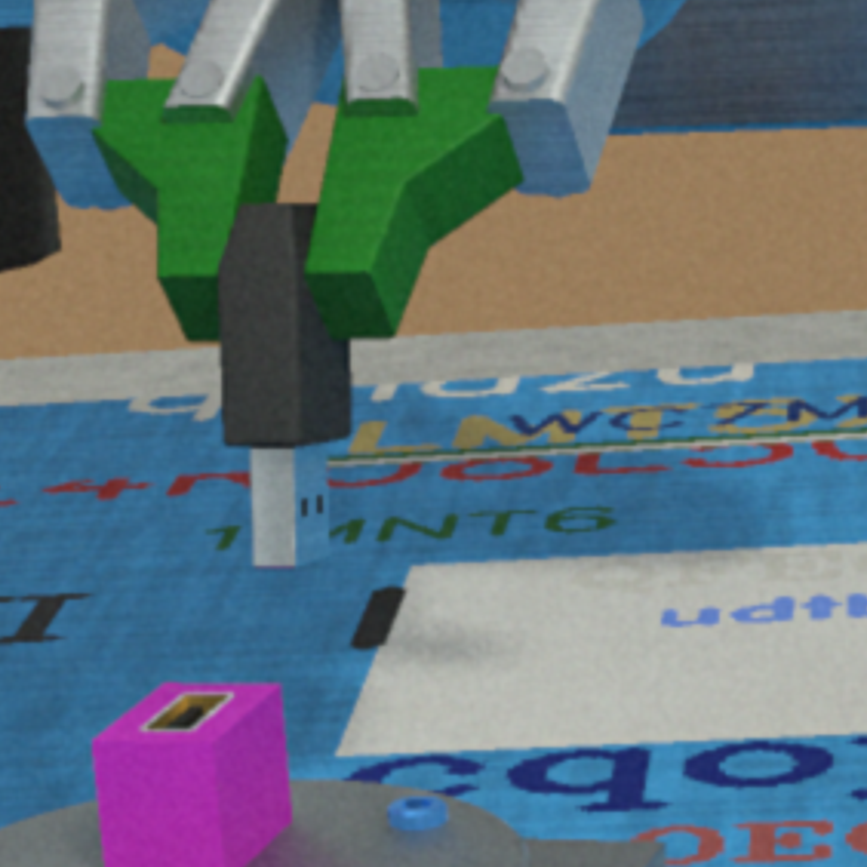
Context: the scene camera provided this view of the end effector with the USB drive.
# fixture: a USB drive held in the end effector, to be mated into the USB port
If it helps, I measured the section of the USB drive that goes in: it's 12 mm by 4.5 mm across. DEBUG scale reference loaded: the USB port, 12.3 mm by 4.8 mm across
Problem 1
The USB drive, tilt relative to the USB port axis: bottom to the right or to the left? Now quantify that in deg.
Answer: Left, 4°

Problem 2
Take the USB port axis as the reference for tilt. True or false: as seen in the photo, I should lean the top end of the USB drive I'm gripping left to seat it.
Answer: True

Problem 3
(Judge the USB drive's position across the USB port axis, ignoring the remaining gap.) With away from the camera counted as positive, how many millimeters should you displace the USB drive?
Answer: -6.6 mm

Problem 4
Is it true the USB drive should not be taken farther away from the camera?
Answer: Yes

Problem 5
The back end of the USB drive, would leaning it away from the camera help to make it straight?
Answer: No

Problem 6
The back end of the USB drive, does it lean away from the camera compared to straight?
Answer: Yes

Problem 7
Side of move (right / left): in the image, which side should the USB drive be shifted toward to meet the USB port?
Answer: Left

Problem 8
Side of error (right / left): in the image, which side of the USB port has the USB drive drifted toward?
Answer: Right

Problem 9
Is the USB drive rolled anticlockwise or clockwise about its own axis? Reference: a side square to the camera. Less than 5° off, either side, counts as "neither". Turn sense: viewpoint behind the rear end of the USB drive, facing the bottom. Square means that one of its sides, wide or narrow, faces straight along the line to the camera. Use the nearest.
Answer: Clockwise
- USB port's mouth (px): (187, 712)
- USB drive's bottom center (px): (292, 562)
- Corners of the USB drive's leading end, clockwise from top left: (252, 567), (288, 558), (330, 558), (295, 567)
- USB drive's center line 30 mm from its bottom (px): (284, 261)
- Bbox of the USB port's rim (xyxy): [143, 694, 230, 730]
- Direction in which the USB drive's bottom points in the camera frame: [0.03, 0.99, 0.13]
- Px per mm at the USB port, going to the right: 10.0
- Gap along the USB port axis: 12.6 mm
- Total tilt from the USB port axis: 10°
